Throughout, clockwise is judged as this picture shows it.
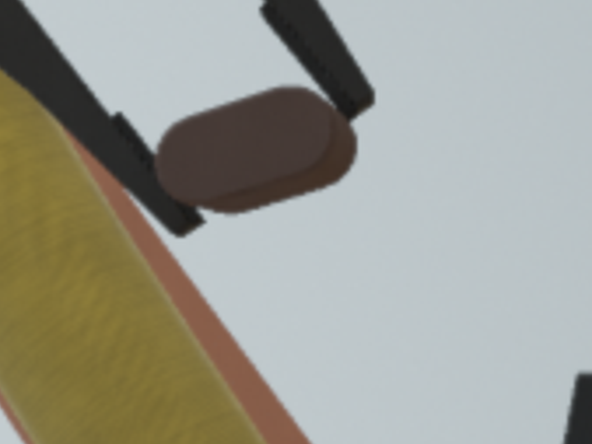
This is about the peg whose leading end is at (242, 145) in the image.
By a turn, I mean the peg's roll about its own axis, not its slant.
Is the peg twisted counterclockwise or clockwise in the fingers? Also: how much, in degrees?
clockwise, 20 degrees
